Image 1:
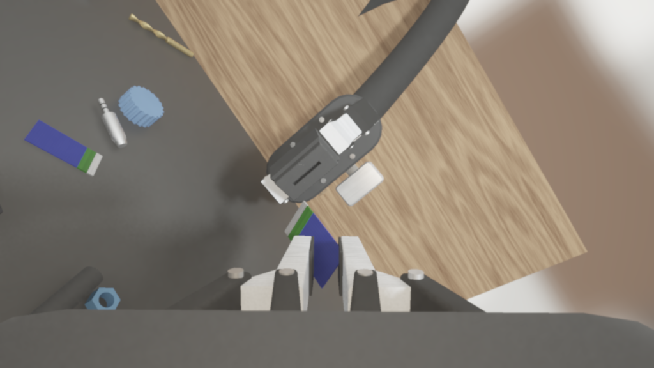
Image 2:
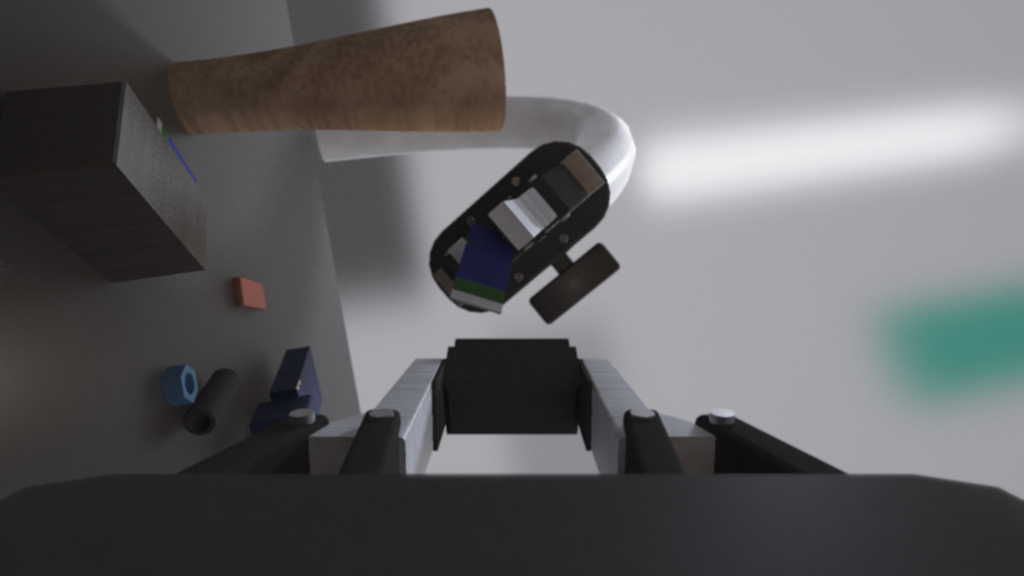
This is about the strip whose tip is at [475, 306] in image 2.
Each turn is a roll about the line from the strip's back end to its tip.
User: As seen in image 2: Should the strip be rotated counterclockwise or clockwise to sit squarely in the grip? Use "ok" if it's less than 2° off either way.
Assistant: clockwise

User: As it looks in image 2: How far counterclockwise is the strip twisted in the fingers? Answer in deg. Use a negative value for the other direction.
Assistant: 35.6

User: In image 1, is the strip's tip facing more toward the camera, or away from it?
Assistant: away

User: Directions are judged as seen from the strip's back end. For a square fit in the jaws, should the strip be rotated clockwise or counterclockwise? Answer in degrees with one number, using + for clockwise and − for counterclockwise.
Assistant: -35.6

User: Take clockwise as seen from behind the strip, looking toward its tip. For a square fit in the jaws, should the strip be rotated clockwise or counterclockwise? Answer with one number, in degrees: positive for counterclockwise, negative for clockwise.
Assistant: 35.6
